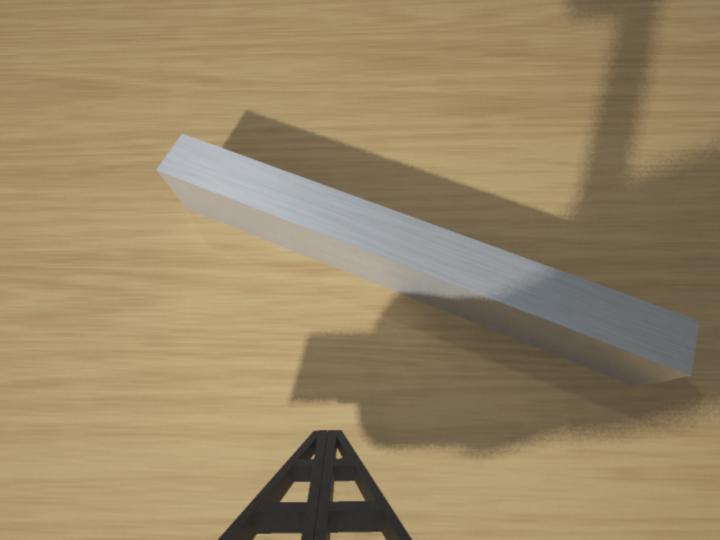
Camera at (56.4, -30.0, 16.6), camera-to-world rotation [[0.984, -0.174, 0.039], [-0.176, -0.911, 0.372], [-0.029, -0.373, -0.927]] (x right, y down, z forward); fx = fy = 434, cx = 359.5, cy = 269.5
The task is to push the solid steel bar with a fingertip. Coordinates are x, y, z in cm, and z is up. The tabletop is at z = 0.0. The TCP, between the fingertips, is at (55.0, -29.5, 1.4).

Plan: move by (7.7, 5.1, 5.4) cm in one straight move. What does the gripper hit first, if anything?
Nothing
